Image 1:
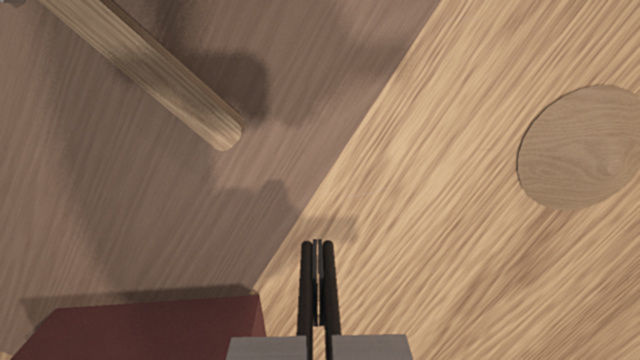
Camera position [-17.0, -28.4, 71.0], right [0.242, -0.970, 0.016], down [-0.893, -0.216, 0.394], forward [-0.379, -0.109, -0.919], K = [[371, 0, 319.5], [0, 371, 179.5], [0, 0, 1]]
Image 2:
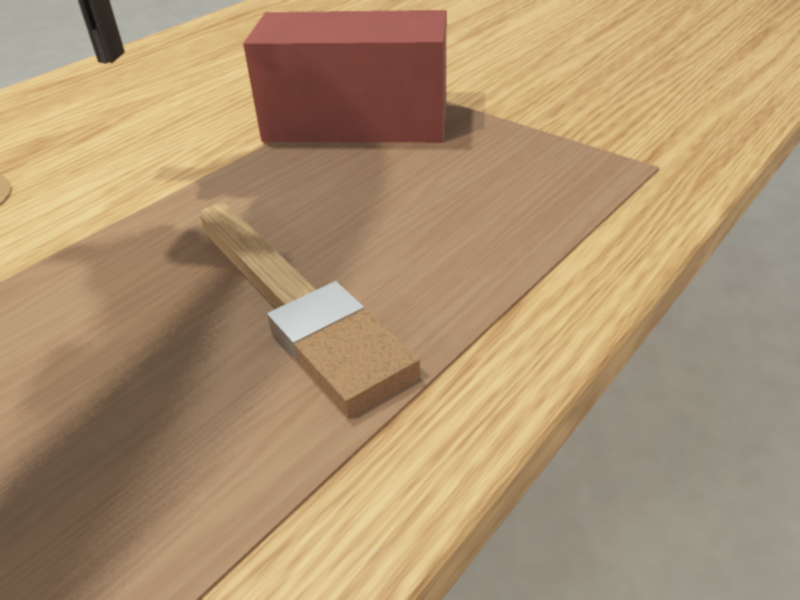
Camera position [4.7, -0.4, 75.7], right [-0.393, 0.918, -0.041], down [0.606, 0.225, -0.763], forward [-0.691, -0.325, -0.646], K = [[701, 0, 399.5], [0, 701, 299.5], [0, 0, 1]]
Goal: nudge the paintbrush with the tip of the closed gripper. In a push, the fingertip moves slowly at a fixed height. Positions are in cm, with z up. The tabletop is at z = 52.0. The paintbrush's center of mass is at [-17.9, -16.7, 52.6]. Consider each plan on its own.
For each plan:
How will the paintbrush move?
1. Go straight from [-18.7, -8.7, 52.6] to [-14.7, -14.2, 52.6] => It slides, and turns clockwise by about 25° (seen from above).
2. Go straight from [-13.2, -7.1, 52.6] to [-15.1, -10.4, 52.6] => It slides along with almost no turn.
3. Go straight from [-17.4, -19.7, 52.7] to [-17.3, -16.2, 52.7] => It slides along with almost no turn.
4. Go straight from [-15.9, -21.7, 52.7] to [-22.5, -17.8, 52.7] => It slides, and turns clockwise by about 30° (seen from above).
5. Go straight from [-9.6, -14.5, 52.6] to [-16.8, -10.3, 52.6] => It slides, and turns counterclockwise by about 25° (seen from above).
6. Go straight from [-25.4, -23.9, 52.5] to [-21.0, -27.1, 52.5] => It slides, and turns counterclockwise by about 20° (seen from above).
